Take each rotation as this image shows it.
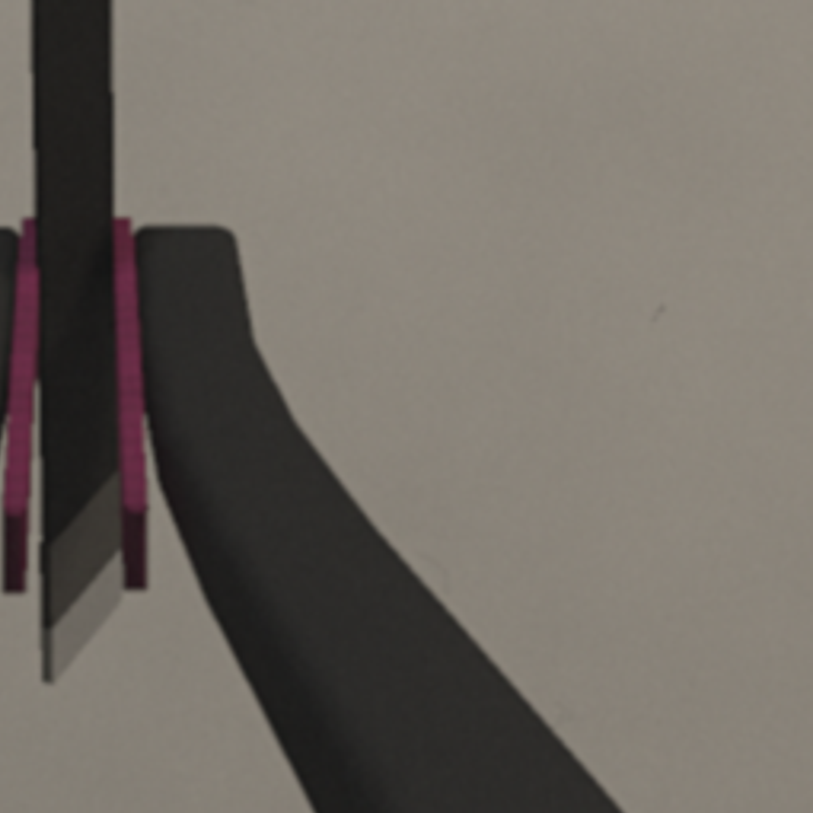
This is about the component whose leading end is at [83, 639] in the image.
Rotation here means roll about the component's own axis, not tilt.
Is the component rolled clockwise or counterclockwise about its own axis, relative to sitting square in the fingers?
Clockwise

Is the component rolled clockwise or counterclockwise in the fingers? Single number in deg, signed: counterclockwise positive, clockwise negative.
-27
